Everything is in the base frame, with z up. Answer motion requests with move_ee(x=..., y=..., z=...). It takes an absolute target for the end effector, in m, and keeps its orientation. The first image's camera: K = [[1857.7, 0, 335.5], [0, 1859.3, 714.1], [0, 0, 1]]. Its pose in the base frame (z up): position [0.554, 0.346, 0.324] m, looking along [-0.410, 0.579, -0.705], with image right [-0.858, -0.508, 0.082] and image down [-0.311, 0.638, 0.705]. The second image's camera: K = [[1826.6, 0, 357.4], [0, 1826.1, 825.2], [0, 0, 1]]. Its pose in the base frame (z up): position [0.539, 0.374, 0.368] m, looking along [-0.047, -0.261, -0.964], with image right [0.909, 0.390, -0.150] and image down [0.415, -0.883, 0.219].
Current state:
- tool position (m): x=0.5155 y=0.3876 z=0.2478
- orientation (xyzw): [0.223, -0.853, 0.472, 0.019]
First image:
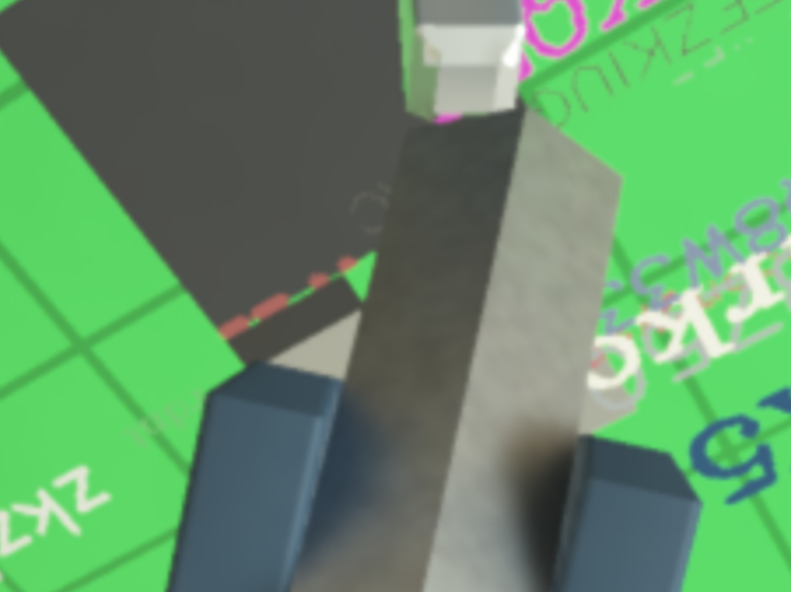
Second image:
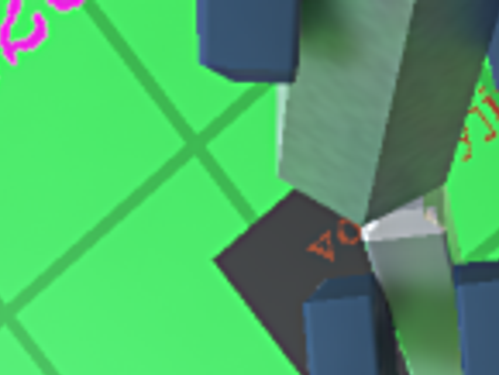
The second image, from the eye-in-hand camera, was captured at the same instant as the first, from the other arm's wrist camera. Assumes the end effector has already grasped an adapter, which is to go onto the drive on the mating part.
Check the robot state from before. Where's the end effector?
x=0.5155 y=0.3876 z=0.2478
